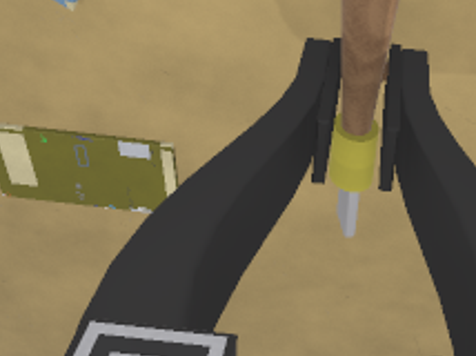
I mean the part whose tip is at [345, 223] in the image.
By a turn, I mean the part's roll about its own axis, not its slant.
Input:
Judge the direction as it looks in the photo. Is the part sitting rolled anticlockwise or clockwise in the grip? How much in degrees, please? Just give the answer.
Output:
anticlockwise, 17°
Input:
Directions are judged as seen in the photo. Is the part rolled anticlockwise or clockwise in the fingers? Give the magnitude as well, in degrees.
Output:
anticlockwise, 17°
